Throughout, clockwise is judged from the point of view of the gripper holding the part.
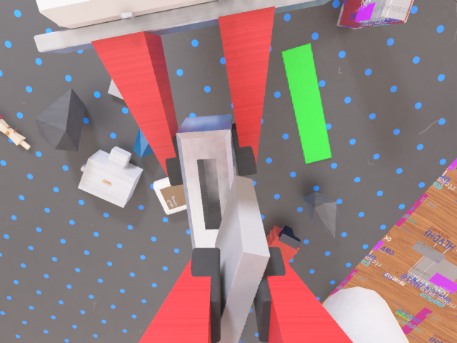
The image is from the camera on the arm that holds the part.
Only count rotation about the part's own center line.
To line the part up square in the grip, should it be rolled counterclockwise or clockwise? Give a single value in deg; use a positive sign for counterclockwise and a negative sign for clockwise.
14
